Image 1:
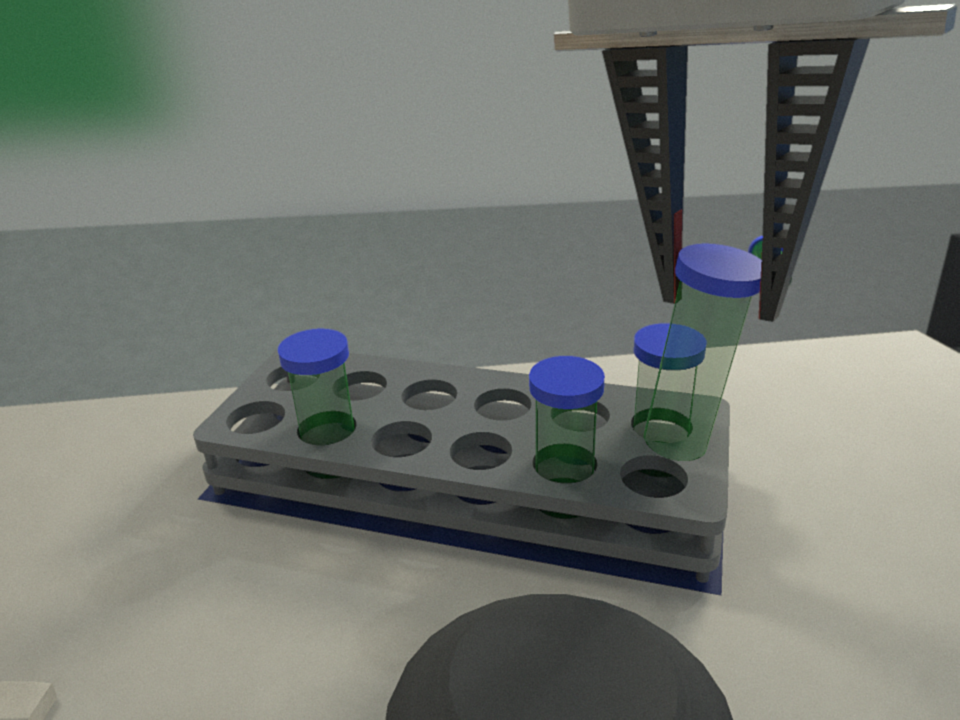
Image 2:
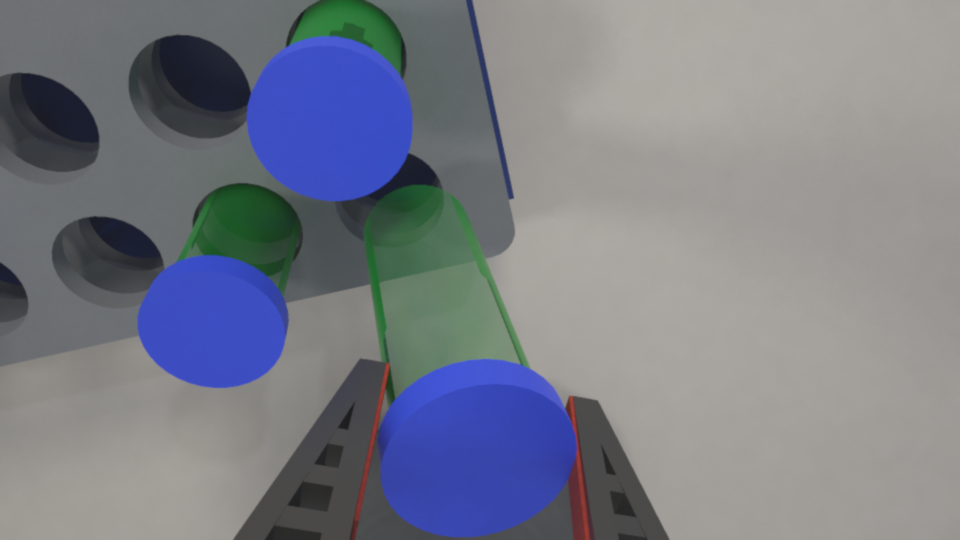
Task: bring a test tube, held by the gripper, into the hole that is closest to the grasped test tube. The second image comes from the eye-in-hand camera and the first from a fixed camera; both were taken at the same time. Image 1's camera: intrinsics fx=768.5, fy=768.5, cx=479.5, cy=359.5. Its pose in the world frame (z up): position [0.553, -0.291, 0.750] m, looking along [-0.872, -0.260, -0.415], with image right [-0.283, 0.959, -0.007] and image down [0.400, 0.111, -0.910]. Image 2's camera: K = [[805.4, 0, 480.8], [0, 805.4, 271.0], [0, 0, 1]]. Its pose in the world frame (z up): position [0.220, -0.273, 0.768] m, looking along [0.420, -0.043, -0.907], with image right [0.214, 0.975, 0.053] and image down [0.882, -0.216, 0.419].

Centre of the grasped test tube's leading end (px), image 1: (674, 442)
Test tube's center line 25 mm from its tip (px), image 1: (688, 389)
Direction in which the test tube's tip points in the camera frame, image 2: [-0.19, -0.48, 0.86]
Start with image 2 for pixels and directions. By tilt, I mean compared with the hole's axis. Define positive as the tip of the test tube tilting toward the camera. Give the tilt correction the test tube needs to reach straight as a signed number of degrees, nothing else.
2
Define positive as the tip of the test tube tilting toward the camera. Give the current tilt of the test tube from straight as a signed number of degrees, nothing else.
-2
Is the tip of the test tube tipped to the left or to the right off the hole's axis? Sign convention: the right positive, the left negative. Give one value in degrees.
-6
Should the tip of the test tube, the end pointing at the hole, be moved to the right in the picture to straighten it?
Yes
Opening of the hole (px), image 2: (389, 200)
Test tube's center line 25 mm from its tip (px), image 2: (432, 287)
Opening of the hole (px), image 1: (653, 475)
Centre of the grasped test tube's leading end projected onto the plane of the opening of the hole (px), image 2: (416, 197)
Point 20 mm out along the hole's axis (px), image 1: (657, 435)
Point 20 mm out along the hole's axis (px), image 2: (387, 239)
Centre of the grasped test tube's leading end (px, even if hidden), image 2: (417, 232)
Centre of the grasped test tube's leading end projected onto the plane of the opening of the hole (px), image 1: (670, 479)
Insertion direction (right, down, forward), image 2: [-0.08, -0.51, 0.85]
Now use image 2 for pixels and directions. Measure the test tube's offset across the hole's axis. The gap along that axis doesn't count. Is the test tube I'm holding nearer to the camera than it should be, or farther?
It's nearer than it should be.
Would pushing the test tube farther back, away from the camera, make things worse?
No
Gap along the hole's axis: 18.2 mm
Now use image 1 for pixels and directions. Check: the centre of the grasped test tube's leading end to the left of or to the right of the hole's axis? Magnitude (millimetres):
6.5 mm right
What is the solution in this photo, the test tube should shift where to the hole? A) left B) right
A
